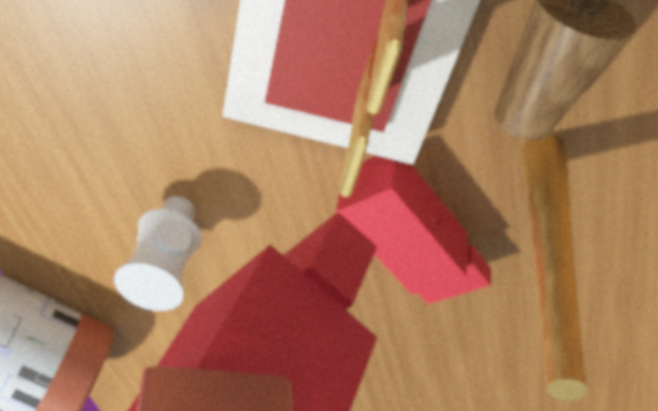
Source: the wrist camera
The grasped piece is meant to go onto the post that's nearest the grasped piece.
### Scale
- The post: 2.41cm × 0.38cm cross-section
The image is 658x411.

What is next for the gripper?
Tilt the grasped piece's rear end 10.7° right and 5.6° away from the camera, pivoting on its leading end. Roll it 25.5° counterclockwise, as seen from its rear end. Move the grasped piece 9.0 mm right and 1.0 mm away from the camera. Then guide it straight on.

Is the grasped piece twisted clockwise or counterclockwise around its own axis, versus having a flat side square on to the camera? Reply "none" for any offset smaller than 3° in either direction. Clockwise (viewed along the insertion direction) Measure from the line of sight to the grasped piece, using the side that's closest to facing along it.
clockwise
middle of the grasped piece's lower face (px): (310, 264)
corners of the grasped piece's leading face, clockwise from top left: (249, 280), (338, 210), (379, 246), (285, 311)
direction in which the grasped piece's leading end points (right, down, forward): [0.39, -0.56, 0.73]
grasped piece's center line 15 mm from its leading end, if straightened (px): (297, 324)
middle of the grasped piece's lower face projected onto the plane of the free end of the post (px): (349, 72)
